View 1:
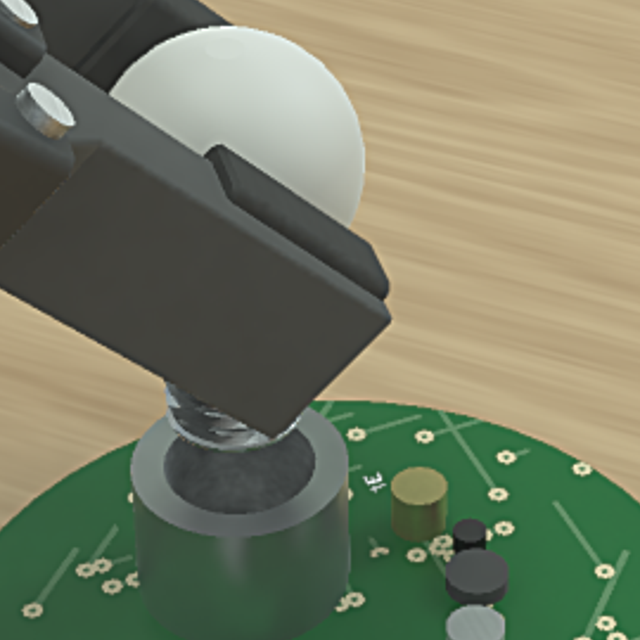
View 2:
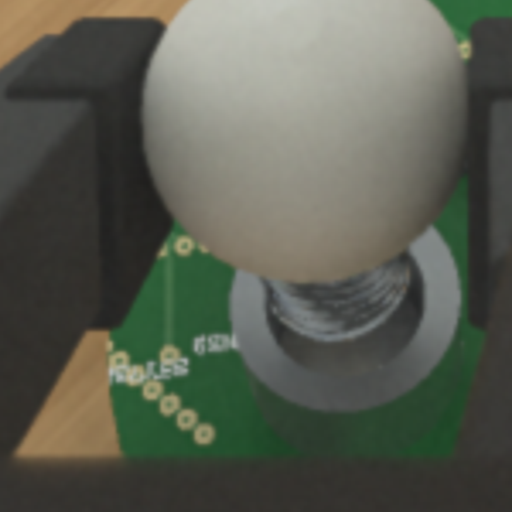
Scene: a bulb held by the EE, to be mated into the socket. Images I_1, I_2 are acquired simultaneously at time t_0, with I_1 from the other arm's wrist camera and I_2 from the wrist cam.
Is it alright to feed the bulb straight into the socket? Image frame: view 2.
Yes. It's lined up and straight, so push it straight in.
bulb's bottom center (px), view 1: [235, 410]
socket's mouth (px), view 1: [239, 462]
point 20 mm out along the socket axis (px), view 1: [234, 304]
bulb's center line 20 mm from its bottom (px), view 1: [230, 248]
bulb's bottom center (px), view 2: [336, 272]
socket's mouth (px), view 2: [345, 297]
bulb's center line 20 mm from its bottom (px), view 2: [319, 171]
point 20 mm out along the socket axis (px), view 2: [329, 205]
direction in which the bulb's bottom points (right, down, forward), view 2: [0.00, 0.60, 0.80]
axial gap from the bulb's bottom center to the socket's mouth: 0.0065 m
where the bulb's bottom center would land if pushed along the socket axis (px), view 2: [341, 299]
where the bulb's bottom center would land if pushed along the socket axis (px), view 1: [237, 460]
